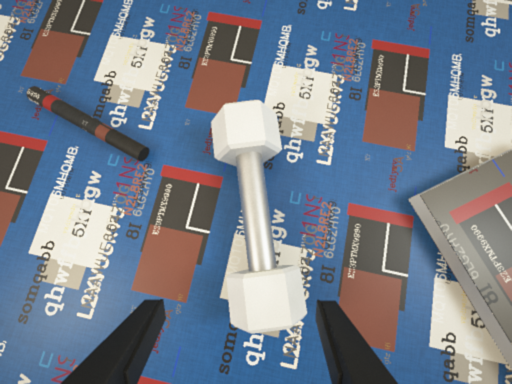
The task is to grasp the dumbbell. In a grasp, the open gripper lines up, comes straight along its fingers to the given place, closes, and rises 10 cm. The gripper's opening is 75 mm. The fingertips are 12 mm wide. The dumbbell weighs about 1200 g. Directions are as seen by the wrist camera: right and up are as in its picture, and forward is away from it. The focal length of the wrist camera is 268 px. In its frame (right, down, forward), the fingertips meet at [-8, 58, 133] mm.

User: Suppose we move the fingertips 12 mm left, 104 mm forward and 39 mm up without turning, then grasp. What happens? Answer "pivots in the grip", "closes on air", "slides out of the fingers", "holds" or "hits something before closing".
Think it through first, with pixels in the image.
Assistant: Open fingertips: [190, 213] and [275, 213]
Their height above the table: 24 mm
Way in: clear.
The fingers overlap it by 20 mm from their tips.
Width at the pads: 23 mm
Once gripped, the pads press on it head-on.
Weight: about 1200 g
Center of mass: [255, 210]
The pads can hold that.
Answer: holds

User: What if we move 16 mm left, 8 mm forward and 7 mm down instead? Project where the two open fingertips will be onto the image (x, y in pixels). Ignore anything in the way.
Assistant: [140, 315] and [282, 316]

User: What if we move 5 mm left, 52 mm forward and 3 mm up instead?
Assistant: [183, 271] and [292, 272]

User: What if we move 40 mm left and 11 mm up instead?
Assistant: [85, 285] and [235, 286]

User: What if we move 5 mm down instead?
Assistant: [165, 317] and [315, 319]

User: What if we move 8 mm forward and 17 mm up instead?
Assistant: [170, 269] and [312, 269]

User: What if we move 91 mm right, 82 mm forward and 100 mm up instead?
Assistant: [312, 140] and [405, 139]

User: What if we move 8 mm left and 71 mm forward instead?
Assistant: [185, 267] and [284, 268]

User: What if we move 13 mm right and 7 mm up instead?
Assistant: [191, 295] and [342, 296]
